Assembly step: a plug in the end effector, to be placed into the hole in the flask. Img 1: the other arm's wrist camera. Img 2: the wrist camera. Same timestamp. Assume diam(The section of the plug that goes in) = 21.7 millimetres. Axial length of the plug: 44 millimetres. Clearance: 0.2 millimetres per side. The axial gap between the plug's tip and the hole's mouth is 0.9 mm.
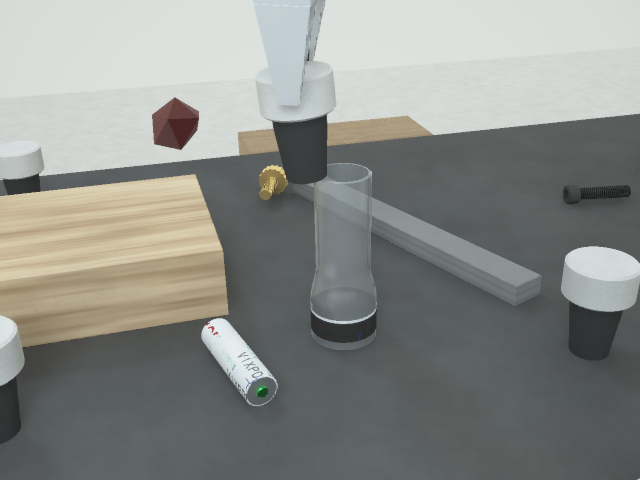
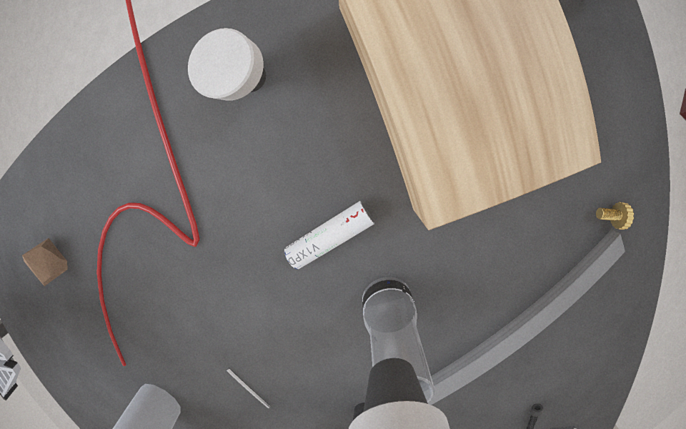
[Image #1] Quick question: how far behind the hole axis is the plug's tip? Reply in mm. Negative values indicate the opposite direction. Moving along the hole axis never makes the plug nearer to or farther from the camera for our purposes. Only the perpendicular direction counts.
-5.7
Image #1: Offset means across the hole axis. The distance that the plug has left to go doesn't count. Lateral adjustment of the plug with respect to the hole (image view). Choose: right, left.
Right
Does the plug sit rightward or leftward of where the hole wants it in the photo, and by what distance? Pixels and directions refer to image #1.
Leftward, 15.1 mm
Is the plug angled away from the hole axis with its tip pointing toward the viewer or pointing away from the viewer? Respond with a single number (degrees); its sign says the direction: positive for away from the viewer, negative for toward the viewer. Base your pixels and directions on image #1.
+1.7
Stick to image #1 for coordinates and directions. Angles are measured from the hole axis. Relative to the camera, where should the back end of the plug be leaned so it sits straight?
Away from the camera
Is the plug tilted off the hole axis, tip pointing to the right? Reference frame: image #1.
yes
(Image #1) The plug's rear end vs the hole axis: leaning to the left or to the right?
left
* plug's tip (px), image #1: [306, 176]
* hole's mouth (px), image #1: [342, 172]
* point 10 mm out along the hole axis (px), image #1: [342, 149]
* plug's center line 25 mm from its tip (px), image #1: [299, 118]
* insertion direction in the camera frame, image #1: [0.02, 0.90, 0.43]
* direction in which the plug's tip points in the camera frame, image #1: [0.10, 0.88, 0.46]
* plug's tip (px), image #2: [391, 375]
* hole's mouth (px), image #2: [405, 396]
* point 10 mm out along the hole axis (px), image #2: [408, 414]
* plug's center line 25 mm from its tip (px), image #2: [397, 424]
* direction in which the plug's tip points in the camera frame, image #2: [0.06, -0.19, 0.98]
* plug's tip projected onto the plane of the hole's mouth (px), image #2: [391, 373]
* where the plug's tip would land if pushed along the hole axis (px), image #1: [306, 178]
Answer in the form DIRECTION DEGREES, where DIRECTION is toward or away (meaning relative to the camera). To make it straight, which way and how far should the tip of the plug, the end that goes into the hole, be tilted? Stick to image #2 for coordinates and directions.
toward 5.0
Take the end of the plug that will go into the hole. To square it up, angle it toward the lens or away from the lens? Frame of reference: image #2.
Toward the lens
